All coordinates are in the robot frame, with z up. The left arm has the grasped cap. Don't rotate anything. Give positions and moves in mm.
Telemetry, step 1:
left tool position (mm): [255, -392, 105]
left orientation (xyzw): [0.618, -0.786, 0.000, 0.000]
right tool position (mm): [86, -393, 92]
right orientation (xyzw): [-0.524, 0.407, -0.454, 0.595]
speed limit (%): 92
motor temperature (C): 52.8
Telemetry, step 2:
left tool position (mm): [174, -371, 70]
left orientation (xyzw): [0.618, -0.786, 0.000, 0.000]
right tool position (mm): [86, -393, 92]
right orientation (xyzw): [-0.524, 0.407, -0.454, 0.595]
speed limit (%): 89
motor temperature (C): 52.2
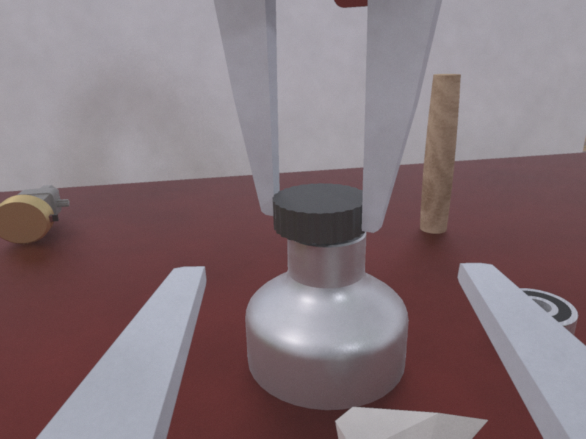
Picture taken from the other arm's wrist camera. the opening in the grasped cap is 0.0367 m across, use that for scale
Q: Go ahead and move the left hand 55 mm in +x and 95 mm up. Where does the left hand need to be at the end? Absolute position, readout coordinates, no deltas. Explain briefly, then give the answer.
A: Now at [174, -371, 70]
Move by [55, 0, 95]
x: 174 + 55 = 229
y: -371 + 0 = -371
z: 70 + 95 = 165
So: [229, -371, 165]

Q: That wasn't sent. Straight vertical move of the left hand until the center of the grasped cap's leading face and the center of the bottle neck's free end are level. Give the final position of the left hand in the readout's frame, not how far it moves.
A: [174, -371, 67]
